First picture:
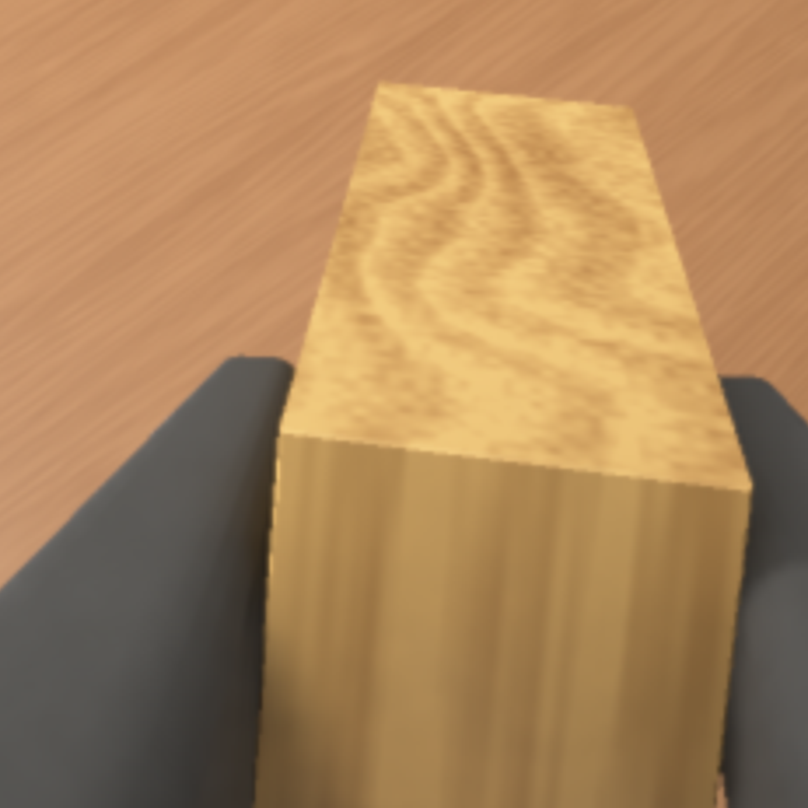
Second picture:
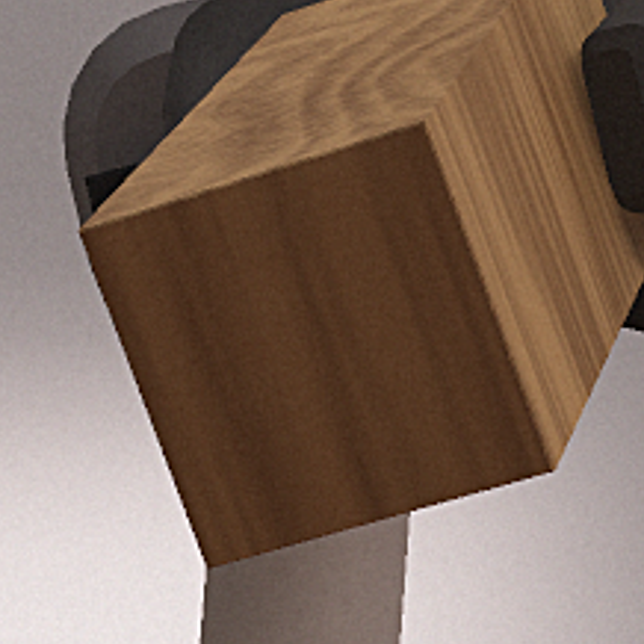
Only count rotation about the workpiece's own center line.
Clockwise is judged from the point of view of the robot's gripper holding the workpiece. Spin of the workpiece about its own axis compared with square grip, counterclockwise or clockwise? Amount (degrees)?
4.7° clockwise
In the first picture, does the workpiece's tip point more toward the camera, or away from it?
away
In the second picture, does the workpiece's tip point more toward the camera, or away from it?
toward
